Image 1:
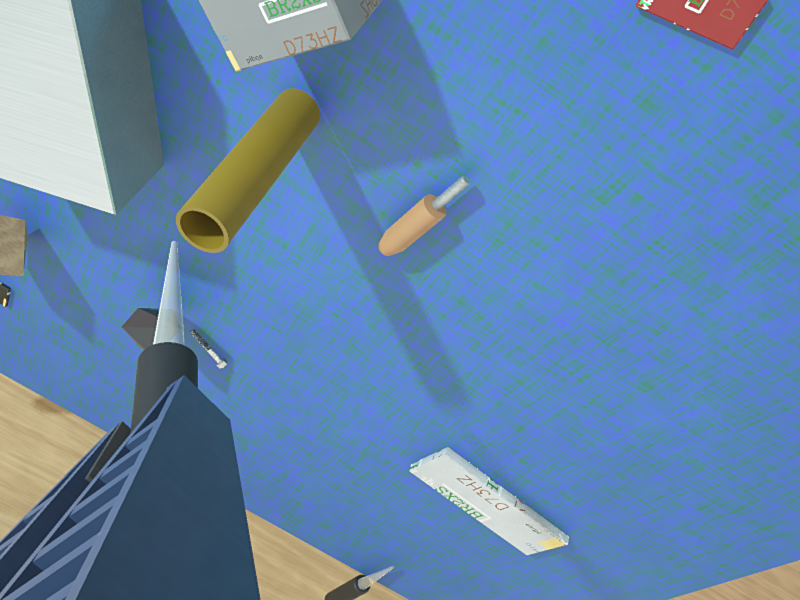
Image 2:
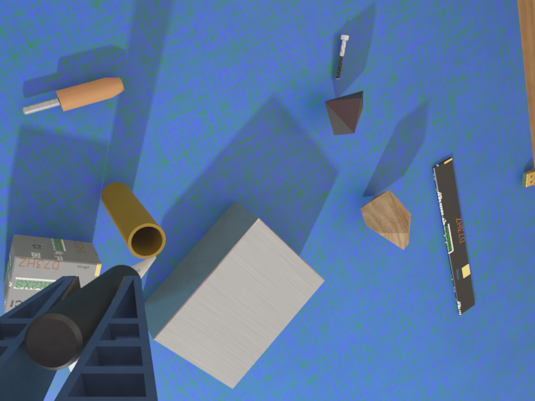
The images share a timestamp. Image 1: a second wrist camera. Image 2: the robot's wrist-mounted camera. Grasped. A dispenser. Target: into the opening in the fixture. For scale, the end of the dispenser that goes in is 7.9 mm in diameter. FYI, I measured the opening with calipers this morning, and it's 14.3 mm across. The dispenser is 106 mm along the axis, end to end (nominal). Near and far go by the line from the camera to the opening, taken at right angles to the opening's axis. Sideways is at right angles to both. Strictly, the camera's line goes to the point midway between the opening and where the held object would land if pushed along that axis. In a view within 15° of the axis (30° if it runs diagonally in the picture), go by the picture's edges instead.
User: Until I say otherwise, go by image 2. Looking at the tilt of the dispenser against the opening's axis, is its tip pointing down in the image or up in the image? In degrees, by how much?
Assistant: 14° down
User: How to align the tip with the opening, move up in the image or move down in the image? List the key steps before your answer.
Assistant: Tip at (154, 257), opening at (147, 241)
Gap along the axis ≈ 10.3 mm
Pushed straight in, it lands at (148, 248)
Its miss has a component of 7.6 px down in the image
Scale that way ≈ 2.04 px/mm
Offset = 7.6 / 2.04 = 3.7 mm
Answer: up
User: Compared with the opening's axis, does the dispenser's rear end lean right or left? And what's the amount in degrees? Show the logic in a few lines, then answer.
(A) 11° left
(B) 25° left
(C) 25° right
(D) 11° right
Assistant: Tip at (154, 257)
50 mm back along its center line: (121, 284)
If it were straight, that would be at (190, 311)
The difference has a component of 62.8 px left
At about 2.93 px/mm, that's 62.8 / 2.93 = 21.4 mm
Its rear end leans asin(21.4 / 50) = 25° that way, so its tip points right
Answer: B
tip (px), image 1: (174, 243)
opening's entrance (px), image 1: (202, 230)
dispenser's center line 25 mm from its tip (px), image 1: (171, 298)
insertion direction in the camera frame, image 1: [0.30, -0.67, 0.68]
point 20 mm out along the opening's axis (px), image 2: (158, 258)
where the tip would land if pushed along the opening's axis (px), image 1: (192, 221)
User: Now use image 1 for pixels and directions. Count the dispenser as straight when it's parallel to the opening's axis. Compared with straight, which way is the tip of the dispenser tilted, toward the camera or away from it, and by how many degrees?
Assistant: Away from the camera, 23°
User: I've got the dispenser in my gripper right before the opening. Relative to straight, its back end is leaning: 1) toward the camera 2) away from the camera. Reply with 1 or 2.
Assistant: 1
